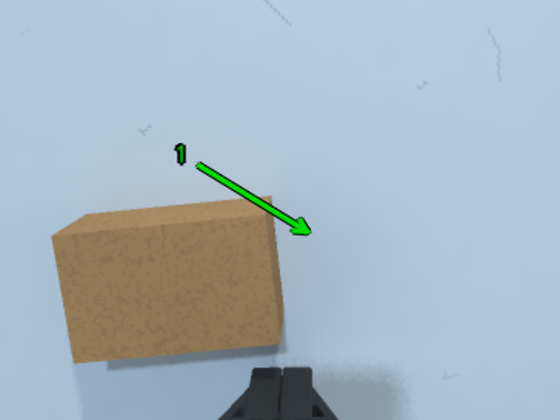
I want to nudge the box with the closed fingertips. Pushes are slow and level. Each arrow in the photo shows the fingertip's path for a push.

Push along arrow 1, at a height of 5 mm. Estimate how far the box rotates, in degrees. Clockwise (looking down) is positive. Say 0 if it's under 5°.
20
